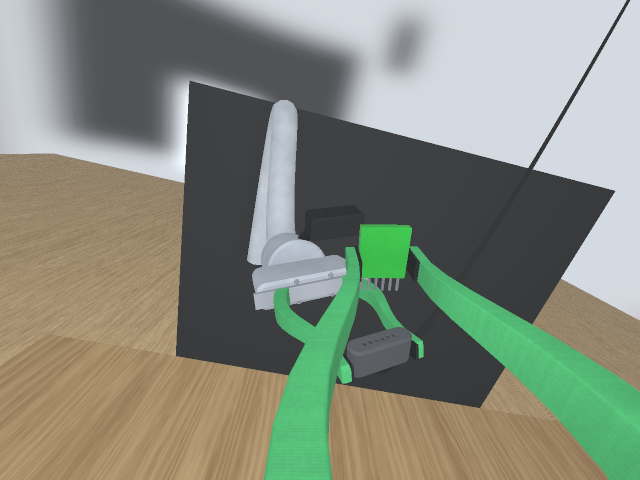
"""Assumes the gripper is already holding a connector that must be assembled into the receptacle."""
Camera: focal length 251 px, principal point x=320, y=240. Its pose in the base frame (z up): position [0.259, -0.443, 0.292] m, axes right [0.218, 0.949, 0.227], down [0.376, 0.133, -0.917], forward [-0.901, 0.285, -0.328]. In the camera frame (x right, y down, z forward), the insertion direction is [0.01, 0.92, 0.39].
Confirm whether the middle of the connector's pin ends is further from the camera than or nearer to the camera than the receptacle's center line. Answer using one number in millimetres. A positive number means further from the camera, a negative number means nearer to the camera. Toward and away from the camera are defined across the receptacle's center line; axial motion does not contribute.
4.4
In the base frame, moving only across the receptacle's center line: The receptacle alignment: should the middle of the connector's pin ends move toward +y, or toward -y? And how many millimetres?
0.4 mm +y
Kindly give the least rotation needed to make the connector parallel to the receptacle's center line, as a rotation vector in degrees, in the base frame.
[1, 0, 0]
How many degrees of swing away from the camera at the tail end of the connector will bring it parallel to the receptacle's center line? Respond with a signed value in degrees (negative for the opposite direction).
-1
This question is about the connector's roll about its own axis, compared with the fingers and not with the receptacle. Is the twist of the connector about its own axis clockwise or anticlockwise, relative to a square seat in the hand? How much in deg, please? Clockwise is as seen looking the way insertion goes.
0°
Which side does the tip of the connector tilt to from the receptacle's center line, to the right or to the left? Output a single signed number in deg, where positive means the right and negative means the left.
-1
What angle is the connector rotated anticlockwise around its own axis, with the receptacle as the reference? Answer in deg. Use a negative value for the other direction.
-21
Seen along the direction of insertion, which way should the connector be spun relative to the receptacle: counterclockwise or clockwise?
It should be spun counterclockwise.
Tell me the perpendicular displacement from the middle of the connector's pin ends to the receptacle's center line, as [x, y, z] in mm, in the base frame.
[5.2, 0.4, 0.1]
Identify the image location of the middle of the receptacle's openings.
x=379, y=339
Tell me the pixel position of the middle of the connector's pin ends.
x=378, y=289
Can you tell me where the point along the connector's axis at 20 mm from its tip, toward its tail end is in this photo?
x=382, y=253
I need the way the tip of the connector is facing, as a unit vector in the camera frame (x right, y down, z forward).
[0.00, 0.92, 0.38]
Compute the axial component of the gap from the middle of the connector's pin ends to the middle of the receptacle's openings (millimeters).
27.1
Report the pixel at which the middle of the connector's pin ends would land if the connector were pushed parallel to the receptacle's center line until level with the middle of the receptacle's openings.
x=374, y=332
